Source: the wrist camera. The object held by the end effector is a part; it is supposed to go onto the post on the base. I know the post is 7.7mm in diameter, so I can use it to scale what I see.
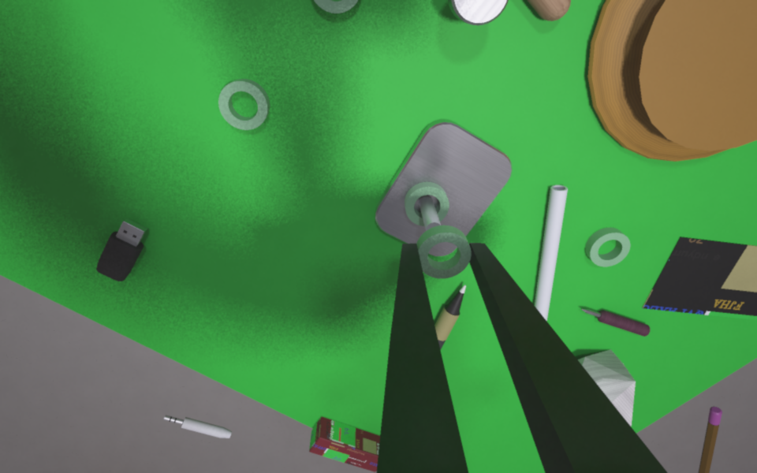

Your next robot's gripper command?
It's lined up and straight, so guide it straight on.
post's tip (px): (433,229)
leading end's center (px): (441,248)
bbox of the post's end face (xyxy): [425, 222, 441, 236]
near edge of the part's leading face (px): (435,226)
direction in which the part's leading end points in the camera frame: [-0.03, -0.49, 0.87]
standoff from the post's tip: 19.5 mm
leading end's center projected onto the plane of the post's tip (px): (435,227)
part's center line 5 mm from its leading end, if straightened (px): (443,254)
